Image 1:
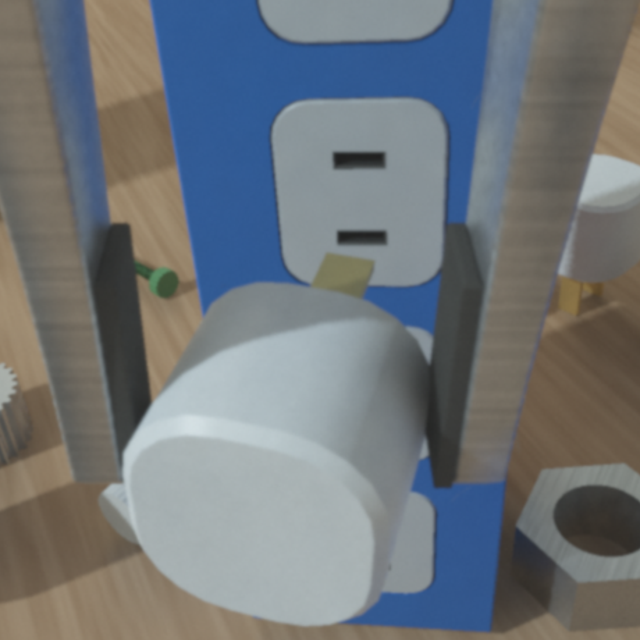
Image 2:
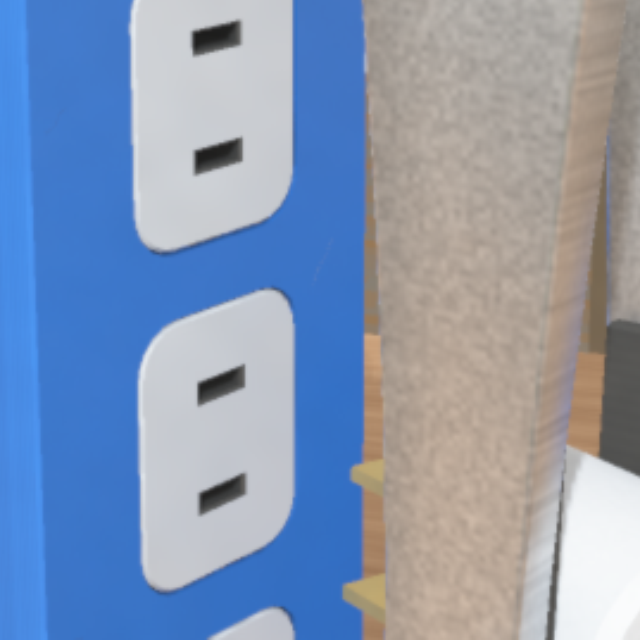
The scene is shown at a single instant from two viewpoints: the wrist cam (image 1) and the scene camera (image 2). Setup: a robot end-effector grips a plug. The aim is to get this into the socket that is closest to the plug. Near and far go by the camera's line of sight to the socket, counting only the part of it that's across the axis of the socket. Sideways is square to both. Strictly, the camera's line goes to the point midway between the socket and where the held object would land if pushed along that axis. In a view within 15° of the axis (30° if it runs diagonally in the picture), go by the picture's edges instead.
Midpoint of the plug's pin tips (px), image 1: [349, 299]
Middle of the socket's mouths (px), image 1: [360, 200]
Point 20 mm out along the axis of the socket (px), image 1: [349, 278]
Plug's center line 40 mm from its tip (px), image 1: [254, 526]
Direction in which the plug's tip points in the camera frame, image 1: [0.29, -0.65, 0.70]
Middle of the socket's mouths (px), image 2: [221, 439]
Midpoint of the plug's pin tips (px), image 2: [367, 525]
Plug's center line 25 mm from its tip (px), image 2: [553, 627]
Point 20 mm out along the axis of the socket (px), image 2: [366, 495]
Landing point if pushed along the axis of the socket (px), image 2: [221, 466]
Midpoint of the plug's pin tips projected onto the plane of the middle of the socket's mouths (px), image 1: [360, 219]
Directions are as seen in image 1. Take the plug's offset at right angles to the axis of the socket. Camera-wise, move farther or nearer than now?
Nearer
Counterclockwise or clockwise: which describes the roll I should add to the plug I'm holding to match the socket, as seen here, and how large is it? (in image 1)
Counterclockwise, 4.4°.
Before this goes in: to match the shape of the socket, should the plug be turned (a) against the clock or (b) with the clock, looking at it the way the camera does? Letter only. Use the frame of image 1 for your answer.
a
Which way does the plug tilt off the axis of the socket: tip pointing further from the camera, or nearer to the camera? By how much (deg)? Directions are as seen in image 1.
Nearer, 1.9°
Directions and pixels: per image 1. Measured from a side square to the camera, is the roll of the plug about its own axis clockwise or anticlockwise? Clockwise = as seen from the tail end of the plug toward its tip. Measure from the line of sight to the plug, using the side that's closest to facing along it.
Anticlockwise
